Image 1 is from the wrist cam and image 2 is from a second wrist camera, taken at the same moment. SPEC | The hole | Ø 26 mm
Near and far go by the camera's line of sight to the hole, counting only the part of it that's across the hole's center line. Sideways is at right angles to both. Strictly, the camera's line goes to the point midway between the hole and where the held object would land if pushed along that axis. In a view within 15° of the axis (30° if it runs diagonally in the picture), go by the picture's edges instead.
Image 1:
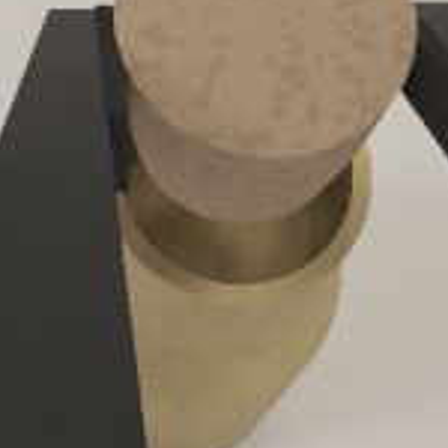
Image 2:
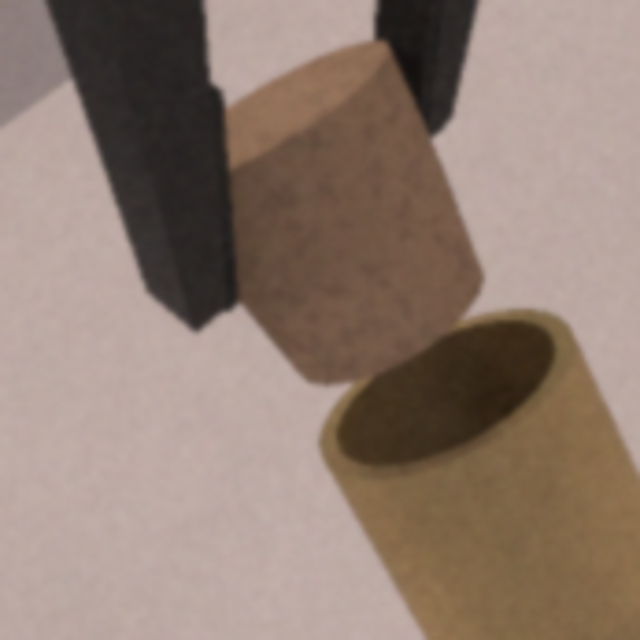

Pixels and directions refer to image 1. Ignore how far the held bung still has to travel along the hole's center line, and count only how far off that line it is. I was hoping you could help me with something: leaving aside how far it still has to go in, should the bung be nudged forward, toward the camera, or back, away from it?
forward
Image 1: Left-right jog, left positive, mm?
-2 mm
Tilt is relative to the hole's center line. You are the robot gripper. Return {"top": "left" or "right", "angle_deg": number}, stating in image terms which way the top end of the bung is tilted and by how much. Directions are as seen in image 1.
{"top": "left", "angle_deg": 2}
